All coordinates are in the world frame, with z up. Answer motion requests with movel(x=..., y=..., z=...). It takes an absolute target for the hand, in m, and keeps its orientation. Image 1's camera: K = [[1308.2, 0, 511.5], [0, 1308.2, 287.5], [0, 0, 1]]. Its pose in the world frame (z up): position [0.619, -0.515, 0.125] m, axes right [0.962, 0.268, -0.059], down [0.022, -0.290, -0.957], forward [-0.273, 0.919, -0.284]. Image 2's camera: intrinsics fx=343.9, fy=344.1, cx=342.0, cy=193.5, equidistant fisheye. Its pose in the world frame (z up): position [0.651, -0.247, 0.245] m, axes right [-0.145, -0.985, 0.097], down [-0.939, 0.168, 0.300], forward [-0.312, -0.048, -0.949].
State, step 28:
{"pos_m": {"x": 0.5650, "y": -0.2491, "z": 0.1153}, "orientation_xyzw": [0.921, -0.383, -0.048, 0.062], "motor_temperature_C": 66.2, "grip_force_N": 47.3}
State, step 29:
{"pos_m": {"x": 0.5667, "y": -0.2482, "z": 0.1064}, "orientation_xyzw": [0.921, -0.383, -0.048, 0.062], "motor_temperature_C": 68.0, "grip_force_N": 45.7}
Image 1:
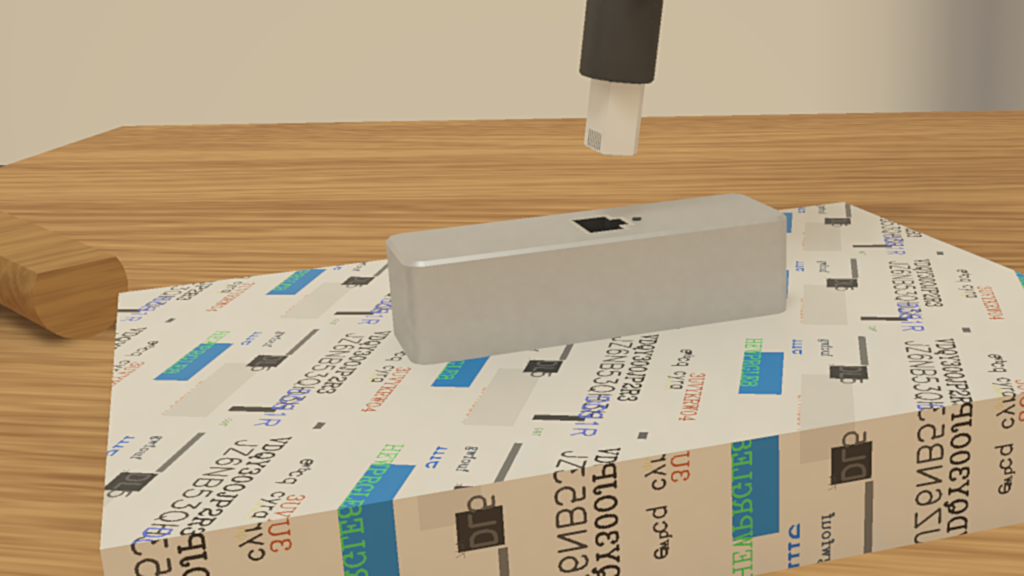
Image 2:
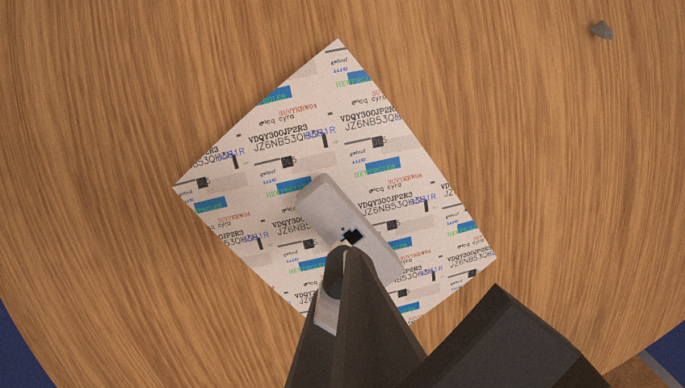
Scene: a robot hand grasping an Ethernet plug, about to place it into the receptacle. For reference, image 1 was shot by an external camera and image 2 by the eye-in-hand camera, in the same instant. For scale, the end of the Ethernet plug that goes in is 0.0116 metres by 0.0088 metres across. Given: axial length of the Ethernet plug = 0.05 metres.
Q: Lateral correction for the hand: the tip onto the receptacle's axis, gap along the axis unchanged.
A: movel(x=0.5655, y=-0.2556, z=0.1064)
